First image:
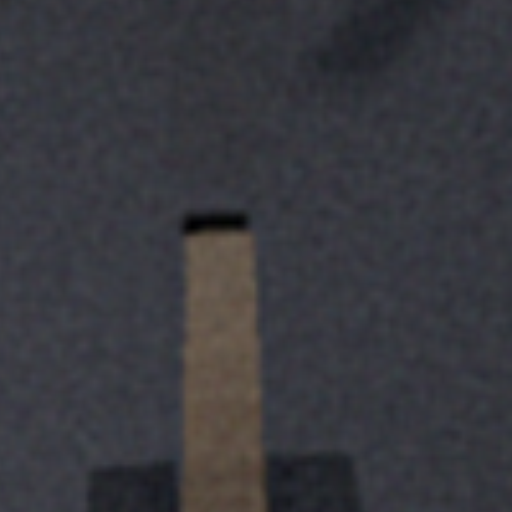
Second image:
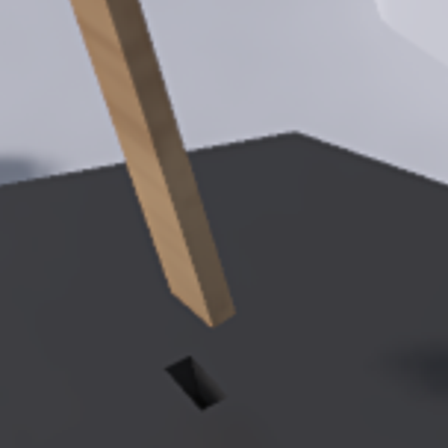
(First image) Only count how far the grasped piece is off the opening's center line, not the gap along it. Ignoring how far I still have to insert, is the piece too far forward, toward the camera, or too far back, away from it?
It's too far forward.
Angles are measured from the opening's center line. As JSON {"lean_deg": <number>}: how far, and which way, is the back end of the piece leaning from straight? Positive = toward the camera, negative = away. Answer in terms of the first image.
{"lean_deg": -5}
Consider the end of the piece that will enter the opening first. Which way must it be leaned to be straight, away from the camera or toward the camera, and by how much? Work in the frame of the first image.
Away from the camera, 5°
